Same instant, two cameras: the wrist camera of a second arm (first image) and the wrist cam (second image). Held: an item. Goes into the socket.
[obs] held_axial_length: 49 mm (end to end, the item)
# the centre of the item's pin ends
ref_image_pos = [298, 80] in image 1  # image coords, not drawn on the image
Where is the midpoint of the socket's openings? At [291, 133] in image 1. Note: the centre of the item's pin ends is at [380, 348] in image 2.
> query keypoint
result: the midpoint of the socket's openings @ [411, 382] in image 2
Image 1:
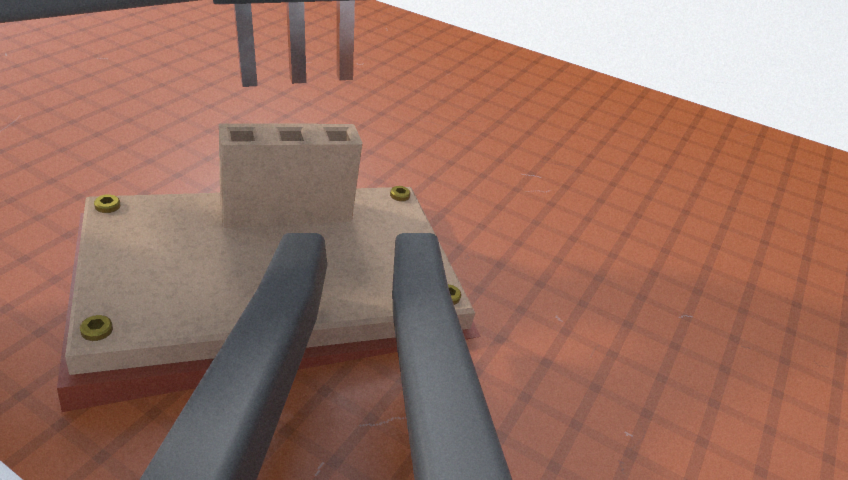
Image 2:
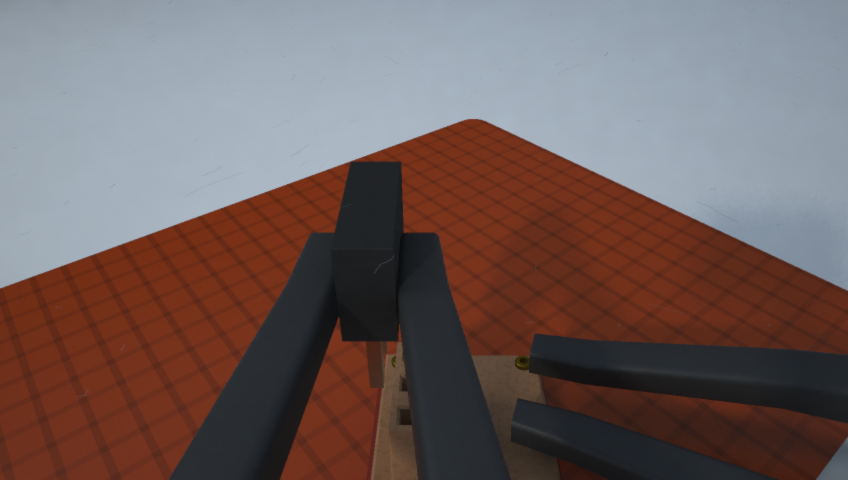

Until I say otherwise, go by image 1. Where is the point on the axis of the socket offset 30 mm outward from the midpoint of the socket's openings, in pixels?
[298, 16]
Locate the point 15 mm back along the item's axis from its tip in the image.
[295, 21]
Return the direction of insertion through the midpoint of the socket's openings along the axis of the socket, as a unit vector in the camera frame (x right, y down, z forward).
[-0.17, 0.78, 0.60]
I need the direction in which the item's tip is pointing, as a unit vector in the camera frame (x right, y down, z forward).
[-0.09, 0.77, 0.63]
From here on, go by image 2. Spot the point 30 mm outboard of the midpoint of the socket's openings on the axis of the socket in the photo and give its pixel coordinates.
[409, 298]
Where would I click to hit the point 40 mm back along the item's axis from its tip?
[372, 232]
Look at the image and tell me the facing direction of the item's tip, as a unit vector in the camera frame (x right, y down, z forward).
[0.00, 0.81, 0.59]
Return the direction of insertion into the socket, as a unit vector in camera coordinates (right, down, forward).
[0.00, 0.86, 0.51]
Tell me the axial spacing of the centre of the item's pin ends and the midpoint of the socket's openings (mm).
10.5 mm
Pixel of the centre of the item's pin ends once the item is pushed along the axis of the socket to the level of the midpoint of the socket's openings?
[382, 376]
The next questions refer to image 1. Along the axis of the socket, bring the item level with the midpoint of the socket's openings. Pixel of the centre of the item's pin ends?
[295, 117]
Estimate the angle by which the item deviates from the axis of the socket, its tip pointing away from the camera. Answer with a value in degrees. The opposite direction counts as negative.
+1
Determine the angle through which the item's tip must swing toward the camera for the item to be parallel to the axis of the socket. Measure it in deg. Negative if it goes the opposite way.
+1
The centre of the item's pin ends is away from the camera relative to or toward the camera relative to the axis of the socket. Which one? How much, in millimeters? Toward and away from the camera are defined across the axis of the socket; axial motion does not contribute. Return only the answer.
away, 8.9 mm
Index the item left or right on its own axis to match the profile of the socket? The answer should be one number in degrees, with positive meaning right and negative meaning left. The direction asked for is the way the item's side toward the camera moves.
-1
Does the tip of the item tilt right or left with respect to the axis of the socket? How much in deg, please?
right, 5°
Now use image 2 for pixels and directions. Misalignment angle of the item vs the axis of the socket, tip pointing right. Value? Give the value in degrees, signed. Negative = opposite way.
0
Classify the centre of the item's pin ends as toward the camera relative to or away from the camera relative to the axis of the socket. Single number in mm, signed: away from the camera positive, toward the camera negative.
+3.2
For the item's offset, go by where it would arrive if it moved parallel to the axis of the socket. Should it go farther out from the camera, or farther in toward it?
Farther in toward the camera, 3.2 mm.
